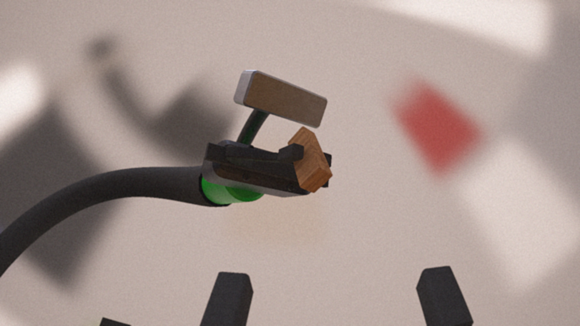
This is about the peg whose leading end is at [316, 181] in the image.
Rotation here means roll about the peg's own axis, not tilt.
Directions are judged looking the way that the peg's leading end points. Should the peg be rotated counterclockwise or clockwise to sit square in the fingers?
clockwise

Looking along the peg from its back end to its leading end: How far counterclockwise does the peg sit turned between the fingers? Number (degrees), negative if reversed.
10.3
